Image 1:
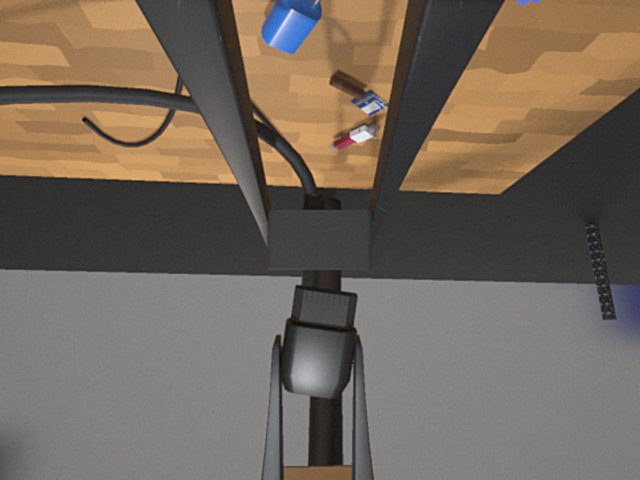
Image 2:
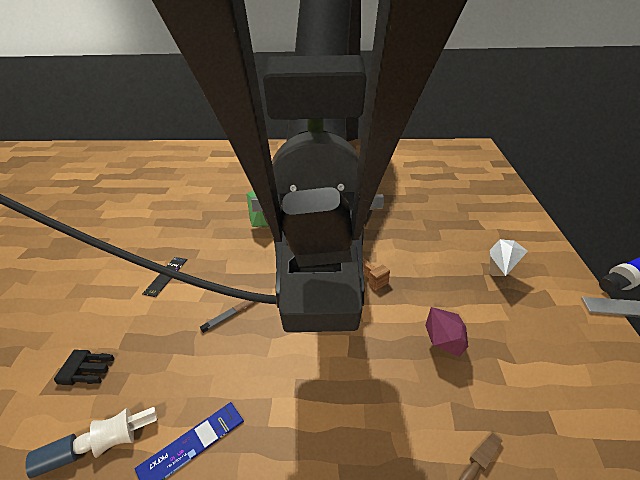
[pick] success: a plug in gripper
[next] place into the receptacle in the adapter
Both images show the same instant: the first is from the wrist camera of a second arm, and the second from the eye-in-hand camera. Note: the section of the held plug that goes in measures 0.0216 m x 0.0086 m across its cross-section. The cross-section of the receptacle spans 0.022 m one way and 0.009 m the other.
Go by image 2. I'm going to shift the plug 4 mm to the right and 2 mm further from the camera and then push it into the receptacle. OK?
No. That move goes the wrong way. Tilt the plug's rear end 8.1 degrees to the right, pivoting on its leading end. Move the plug 4 mm to the left and 2 mm further from the camera. Then guide it straight in.
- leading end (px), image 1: [326, 290]
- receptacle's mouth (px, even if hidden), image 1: [313, 267]
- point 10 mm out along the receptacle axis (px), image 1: [313, 296]
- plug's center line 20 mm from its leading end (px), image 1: [318, 348]
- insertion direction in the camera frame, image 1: [0.00, -1.00, -0.03]
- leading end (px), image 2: [325, 255]
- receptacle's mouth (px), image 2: [314, 263]
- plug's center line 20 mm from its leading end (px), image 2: [317, 226]
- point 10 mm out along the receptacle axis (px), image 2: [314, 250]
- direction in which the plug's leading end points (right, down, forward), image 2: [0.15, 0.56, 0.82]
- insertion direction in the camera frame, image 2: [0.01, 0.57, 0.82]
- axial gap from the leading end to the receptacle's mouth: 8 mm
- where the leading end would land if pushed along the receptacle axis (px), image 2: [325, 265]
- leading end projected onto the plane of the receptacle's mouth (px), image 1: [326, 266]
